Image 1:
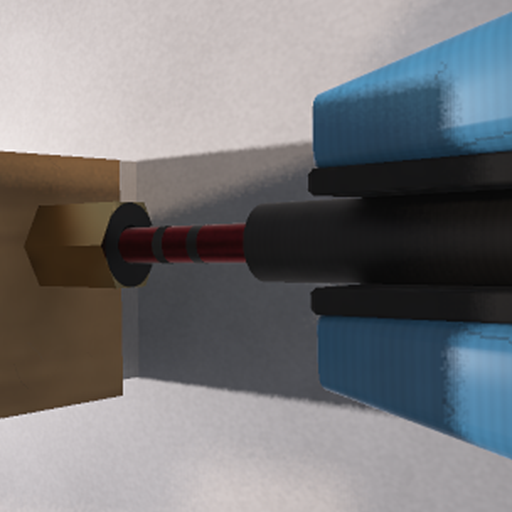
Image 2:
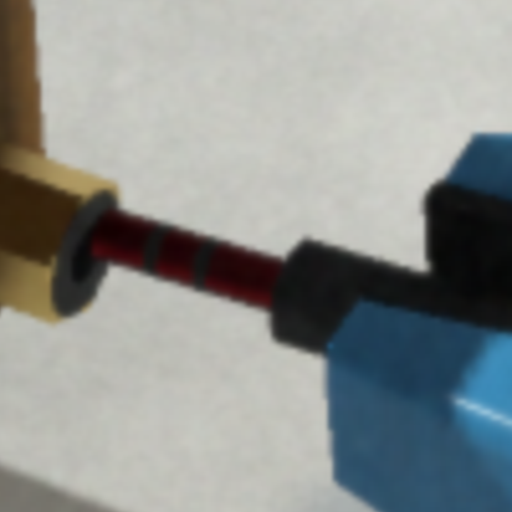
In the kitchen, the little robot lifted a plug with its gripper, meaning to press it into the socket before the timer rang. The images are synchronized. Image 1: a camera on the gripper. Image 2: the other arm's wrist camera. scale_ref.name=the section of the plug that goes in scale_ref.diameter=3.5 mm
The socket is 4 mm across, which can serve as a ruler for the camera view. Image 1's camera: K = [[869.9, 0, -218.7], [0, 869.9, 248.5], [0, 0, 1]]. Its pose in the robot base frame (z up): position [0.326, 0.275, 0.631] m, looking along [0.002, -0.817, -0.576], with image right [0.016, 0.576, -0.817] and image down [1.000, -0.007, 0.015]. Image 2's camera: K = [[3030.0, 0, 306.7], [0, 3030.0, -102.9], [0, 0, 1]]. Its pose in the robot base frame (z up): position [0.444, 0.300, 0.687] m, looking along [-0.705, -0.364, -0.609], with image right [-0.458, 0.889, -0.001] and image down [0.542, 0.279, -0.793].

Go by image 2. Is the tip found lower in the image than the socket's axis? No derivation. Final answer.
no
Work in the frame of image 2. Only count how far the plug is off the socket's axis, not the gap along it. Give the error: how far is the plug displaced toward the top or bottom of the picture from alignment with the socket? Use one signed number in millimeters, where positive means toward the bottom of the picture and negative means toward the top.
-1.6 mm
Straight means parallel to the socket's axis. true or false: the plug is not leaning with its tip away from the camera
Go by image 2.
false
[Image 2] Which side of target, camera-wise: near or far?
Near.
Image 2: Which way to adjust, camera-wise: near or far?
Far.
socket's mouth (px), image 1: (130, 244)
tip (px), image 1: (125, 245)
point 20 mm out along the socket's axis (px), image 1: (348, 242)
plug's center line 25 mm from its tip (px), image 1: (412, 239)
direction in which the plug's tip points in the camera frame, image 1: [-0.52, 0.01, 0.86]
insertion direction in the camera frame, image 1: [-0.58, 0.01, 0.82]
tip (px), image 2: (98, 231)
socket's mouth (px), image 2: (86, 253)
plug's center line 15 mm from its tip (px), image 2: (308, 295)
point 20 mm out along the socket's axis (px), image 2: (365, 357)
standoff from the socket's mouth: 1.1 mm
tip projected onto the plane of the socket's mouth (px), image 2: (83, 226)
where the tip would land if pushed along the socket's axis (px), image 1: (116, 245)
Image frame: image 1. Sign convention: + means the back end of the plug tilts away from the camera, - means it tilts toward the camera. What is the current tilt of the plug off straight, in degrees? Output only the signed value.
-4.1
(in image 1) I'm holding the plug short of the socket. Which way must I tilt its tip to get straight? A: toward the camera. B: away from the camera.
A
